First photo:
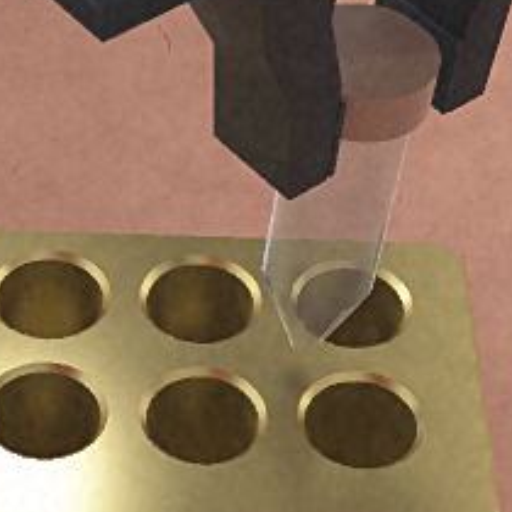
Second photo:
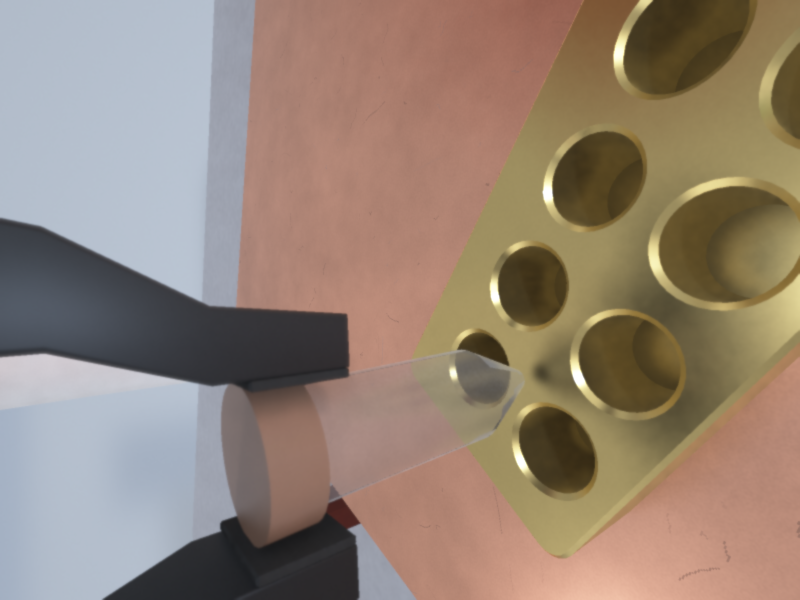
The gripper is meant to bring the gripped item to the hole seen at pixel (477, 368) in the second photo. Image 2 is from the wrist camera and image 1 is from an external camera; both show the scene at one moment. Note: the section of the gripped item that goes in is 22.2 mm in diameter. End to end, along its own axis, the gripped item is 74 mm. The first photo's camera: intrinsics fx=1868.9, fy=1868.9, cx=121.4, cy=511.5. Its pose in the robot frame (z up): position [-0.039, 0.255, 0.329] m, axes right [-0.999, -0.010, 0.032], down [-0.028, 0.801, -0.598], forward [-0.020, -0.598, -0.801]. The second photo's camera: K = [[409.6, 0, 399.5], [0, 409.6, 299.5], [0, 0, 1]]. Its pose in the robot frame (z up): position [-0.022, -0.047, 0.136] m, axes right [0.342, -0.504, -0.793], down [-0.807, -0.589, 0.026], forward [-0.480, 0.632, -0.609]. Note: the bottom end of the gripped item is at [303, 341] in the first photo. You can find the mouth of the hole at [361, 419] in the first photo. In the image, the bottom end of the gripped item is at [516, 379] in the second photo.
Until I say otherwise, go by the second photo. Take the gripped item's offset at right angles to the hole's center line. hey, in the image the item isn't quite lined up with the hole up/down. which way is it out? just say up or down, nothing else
down

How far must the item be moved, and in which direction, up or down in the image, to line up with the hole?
5.4 mm up

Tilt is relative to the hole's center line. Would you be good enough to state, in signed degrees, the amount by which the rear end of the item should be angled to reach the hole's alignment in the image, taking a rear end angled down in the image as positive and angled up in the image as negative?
-2°

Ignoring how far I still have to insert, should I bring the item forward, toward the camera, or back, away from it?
I should bring it back.

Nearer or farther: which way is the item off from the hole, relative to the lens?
Nearer

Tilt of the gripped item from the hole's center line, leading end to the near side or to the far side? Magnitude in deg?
1° to the near side
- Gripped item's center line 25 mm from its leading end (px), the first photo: [322, 254]
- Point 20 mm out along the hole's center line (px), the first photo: [375, 354]
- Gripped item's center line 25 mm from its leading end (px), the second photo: [452, 398]
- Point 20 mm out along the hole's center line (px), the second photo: [431, 377]
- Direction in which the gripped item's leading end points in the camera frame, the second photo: [0.79, -0.07, 0.61]
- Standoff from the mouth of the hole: 5.8 mm
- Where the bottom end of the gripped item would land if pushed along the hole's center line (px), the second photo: [528, 376]
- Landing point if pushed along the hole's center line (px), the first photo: [300, 360]
